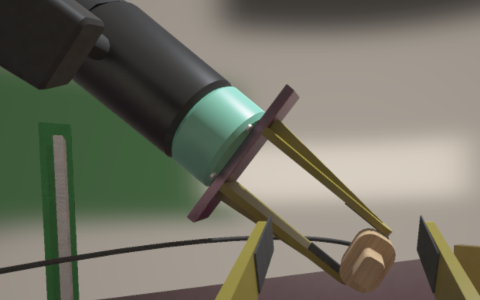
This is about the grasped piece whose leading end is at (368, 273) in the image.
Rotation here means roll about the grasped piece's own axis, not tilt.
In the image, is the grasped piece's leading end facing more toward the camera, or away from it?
toward

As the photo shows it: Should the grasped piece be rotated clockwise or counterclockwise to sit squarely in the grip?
clockwise

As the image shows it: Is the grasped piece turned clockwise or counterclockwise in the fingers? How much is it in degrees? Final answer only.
7° counterclockwise
